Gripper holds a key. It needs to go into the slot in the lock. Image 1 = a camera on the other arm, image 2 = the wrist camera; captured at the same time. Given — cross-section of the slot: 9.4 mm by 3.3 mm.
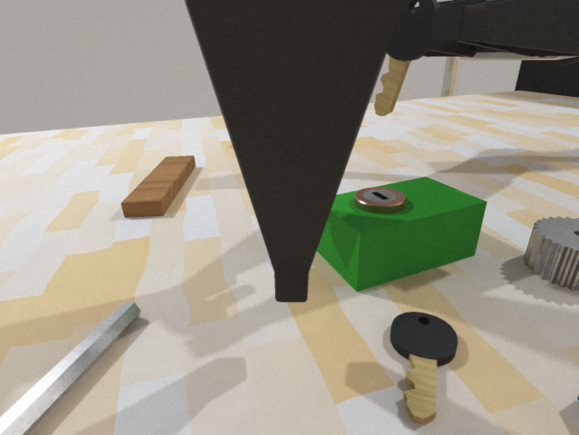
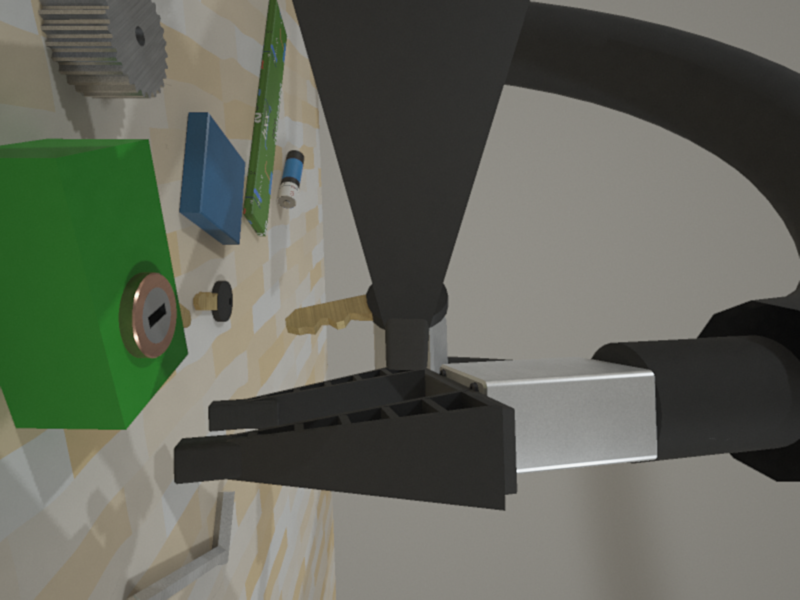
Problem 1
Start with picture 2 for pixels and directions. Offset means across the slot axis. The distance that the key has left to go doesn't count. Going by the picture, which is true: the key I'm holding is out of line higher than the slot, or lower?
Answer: lower
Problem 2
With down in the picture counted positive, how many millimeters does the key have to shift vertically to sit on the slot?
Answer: -2.3 mm
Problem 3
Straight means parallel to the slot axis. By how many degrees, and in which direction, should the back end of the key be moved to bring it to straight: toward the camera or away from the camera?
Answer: 8°, toward the camera
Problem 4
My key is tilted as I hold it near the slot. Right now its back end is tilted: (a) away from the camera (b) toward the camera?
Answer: a
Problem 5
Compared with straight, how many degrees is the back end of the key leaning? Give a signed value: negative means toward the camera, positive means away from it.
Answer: +8°
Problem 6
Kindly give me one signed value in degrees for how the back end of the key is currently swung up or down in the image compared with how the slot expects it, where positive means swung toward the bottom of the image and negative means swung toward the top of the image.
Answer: -13°
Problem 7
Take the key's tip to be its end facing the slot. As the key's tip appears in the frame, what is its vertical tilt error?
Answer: Tip tilted down
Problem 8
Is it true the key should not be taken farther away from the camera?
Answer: No
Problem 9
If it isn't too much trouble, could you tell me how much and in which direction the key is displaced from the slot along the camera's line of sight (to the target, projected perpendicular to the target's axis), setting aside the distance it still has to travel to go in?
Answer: 2.2 mm toward the camera
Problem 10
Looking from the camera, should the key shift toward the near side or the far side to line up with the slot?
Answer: Far side
